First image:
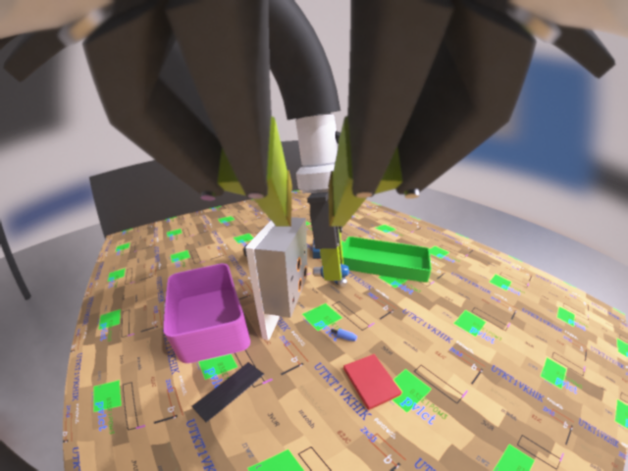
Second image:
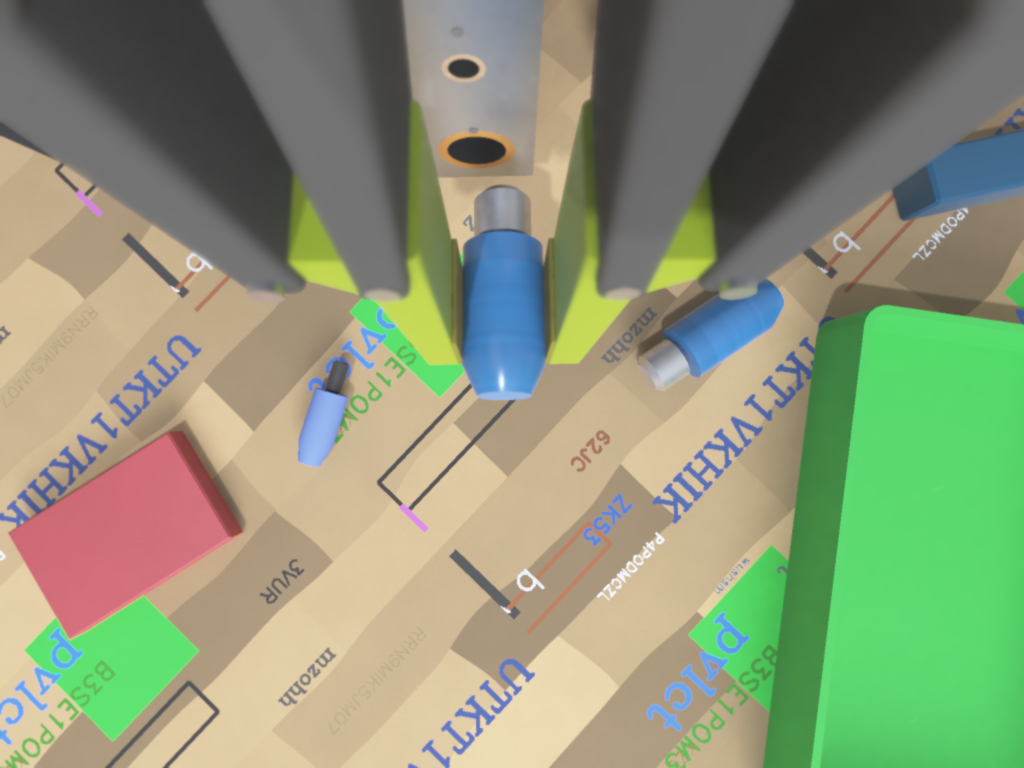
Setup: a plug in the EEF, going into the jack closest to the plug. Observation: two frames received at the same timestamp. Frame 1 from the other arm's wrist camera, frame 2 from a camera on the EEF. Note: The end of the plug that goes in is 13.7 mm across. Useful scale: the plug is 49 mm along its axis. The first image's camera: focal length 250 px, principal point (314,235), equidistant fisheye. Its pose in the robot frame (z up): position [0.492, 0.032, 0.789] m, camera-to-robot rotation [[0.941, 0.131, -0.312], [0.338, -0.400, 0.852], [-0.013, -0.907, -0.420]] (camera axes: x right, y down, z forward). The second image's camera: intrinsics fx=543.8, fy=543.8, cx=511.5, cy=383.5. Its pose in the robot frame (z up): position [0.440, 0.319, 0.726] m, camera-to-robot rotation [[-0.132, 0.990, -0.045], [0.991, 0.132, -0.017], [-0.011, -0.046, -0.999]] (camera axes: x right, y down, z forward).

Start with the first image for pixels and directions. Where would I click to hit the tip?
(313,271)
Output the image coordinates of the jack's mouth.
(305,271)
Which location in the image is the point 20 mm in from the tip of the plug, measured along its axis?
(327,271)
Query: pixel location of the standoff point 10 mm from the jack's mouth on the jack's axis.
(312,272)
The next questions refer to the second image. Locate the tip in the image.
(502,195)
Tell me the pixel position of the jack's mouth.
(476,150)
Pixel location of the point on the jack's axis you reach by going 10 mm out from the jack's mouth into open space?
(477,192)
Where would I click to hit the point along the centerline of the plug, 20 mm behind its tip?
(503,273)
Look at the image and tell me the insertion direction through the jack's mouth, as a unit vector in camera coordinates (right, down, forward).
[-0.02, -1.00, 0.05]
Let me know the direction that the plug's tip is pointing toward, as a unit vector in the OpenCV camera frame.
[-0.01, -0.98, 0.18]
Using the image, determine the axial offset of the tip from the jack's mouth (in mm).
9.8
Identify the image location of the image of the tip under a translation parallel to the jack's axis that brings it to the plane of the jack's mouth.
(501,155)
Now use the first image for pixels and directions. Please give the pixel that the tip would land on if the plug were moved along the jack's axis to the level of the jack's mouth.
(306,271)
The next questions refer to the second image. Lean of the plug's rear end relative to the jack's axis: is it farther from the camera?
No
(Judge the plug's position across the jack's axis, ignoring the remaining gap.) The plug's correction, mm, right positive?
-6.0 mm
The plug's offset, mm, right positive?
6.0 mm
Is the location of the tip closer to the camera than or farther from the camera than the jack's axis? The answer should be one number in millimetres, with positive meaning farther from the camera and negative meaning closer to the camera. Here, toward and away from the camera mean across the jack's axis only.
+2.3
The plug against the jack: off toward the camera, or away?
away
